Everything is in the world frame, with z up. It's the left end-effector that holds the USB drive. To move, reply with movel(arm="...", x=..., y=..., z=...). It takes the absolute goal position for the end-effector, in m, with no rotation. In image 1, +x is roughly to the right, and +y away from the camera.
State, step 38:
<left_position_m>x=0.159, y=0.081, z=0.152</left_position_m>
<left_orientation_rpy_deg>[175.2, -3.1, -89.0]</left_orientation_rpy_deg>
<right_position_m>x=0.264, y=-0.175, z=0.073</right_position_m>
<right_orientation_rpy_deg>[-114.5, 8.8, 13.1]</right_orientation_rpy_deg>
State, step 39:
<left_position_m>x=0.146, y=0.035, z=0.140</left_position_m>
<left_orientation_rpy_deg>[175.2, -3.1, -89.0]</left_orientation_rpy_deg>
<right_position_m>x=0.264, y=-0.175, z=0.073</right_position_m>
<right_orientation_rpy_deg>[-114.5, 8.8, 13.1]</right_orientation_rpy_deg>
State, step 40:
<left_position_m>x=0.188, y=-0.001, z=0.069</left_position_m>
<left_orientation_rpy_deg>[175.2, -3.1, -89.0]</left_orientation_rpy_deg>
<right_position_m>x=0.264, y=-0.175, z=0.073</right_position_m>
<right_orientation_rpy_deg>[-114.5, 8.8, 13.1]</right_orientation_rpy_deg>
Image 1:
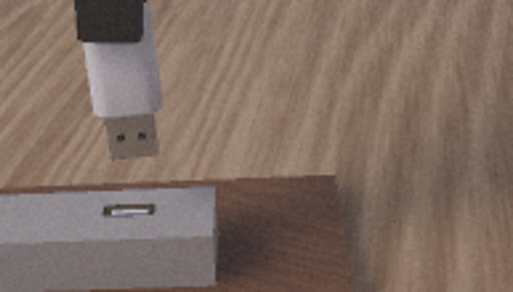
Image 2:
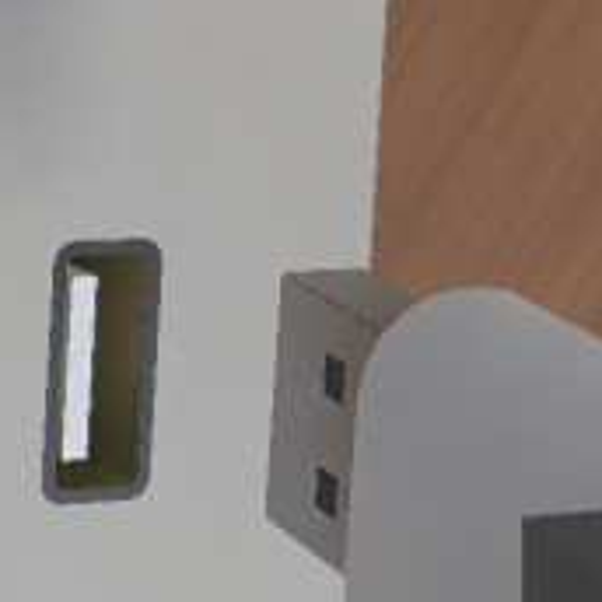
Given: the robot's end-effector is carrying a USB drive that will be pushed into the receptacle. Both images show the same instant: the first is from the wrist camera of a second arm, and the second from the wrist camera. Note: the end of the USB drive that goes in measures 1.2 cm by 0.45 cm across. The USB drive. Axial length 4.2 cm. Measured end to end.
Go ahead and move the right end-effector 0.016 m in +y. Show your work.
Now at x=0.264, y=-0.175, z=0.073
Move by x=0.000, y=0.016, z=0.000
x: 0.264 + 0.000 = 0.264
y: -0.175 + 0.016 = -0.159
z: 0.073 + 0.000 = 0.073
Answer: movel(arm="right", x=0.264, y=-0.159, z=0.073)
